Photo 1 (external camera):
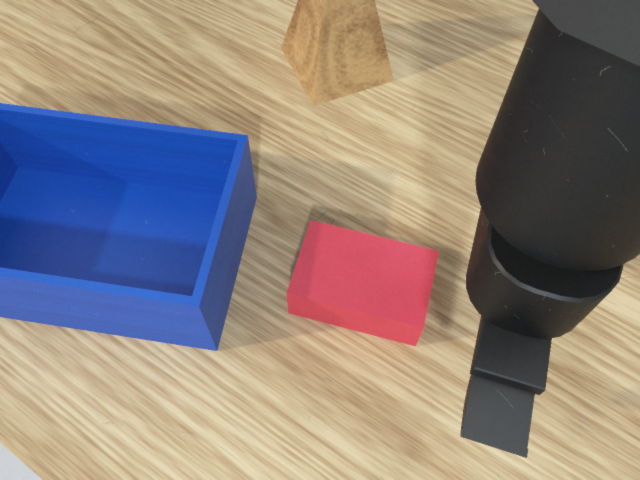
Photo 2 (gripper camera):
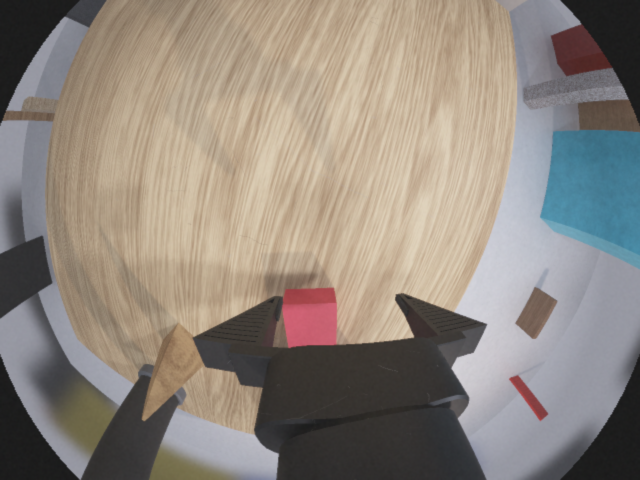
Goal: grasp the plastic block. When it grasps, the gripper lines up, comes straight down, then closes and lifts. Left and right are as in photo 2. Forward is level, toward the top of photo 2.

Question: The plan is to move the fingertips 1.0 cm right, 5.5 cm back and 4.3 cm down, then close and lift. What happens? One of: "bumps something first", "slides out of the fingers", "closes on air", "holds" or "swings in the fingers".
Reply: bumps something first
